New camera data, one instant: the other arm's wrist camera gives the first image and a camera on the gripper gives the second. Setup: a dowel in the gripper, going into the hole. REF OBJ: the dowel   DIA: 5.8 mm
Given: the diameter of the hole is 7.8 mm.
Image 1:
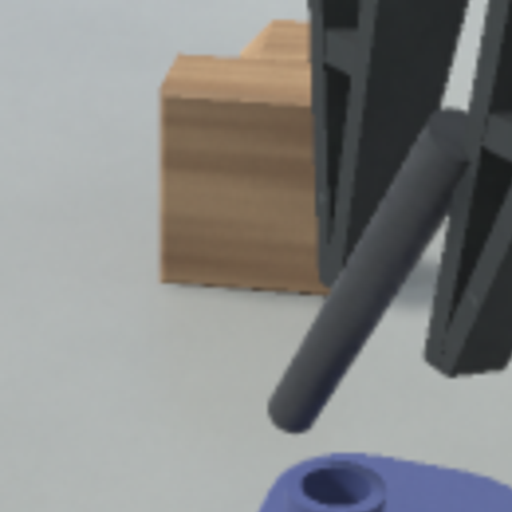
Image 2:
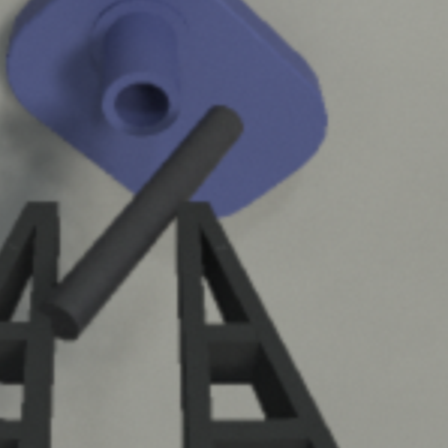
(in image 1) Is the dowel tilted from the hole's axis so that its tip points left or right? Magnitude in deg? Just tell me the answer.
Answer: Left, 17°
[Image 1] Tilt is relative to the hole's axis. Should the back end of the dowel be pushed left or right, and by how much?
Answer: Left, 17°
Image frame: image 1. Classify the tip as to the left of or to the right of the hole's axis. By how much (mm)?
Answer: Left, 5.7 mm
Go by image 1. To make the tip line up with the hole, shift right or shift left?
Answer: Right
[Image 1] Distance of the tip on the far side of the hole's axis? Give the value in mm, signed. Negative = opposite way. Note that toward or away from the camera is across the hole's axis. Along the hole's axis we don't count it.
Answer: 9.9
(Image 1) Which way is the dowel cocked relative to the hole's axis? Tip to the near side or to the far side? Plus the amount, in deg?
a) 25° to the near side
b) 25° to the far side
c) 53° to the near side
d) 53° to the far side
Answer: b
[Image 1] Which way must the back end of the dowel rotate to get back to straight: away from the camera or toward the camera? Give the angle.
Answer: Away from the camera, 25°
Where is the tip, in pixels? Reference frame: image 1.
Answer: [291, 412]
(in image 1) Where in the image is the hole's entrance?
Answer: [335, 486]
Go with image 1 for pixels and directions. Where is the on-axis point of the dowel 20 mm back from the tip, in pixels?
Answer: [358, 301]
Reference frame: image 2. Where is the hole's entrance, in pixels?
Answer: [142, 105]
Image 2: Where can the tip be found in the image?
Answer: [224, 122]
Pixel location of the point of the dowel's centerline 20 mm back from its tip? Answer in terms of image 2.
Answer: [154, 207]
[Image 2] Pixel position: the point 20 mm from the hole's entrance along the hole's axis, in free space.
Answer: [144, 197]
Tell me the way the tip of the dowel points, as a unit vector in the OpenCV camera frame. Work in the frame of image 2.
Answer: [0.52, -0.51, 0.68]
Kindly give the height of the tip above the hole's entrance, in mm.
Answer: 3.1 mm
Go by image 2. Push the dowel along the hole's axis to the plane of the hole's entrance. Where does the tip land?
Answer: [223, 109]
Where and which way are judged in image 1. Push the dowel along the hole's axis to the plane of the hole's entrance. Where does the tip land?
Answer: [289, 436]
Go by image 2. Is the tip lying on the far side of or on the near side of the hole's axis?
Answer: Far side
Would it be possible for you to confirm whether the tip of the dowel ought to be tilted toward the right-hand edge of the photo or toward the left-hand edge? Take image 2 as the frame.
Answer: It ought to be tilted toward the left-hand edge.
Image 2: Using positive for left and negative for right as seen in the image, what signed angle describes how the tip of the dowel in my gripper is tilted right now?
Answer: -30°
